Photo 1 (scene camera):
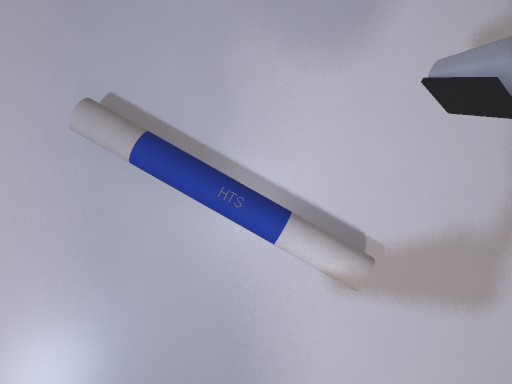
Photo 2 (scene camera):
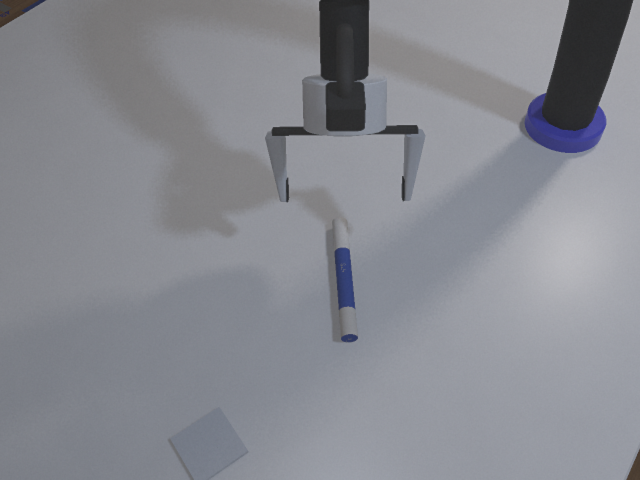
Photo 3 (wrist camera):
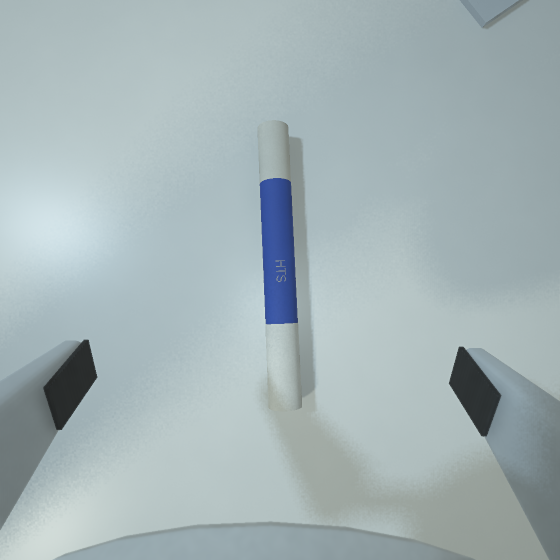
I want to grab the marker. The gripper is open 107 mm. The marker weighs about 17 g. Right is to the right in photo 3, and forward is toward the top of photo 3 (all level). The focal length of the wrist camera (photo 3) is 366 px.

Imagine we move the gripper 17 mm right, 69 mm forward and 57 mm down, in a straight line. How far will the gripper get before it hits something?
All the way

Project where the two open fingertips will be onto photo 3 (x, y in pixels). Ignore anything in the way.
(197, 193) and (424, 198)

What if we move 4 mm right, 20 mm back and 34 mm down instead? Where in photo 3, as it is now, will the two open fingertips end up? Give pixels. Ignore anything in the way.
(145, 401) and (423, 406)

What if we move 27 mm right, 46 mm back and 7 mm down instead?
(187, 507) and (536, 511)

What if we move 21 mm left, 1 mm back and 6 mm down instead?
(35, 358) and (377, 364)

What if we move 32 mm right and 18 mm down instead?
(211, 352) and (519, 357)

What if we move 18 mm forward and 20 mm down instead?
(123, 299) and (423, 305)

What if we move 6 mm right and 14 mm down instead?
(133, 353) and (451, 358)
